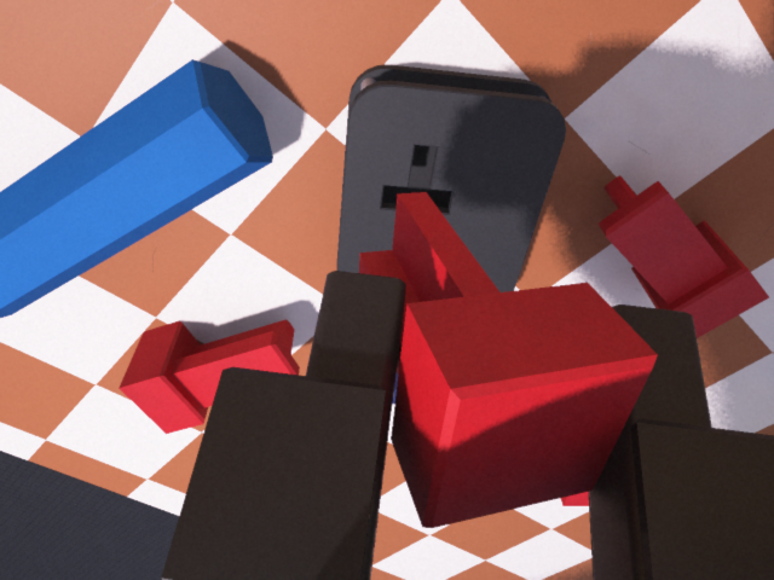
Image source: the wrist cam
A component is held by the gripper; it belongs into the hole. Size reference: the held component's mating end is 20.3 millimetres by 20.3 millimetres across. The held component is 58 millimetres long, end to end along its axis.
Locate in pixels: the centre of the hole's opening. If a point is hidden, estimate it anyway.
(421, 180)

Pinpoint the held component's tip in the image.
(405, 233)

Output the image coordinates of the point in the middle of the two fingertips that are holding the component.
(498, 314)

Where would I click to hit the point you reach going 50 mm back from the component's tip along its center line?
(509, 407)

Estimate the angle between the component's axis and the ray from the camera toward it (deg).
36.0°

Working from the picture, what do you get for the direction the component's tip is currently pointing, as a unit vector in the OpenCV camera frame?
[-0.28, -0.58, 0.76]

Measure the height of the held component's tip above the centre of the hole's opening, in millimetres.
43 mm

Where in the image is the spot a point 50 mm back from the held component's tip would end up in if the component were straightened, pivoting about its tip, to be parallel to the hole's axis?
(426, 425)

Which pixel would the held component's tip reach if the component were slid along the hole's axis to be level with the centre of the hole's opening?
(395, 145)

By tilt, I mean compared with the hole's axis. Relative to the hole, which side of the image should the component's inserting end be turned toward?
Right

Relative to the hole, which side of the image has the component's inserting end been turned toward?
Left

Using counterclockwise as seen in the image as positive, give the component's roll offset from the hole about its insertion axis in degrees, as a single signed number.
1.8

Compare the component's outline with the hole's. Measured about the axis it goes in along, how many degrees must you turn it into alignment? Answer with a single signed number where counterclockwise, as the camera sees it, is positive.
-1.8 degrees

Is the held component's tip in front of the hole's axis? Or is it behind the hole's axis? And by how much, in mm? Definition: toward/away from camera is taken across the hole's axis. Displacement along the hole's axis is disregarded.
in front, 12 mm

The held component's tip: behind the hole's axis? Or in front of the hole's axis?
in front
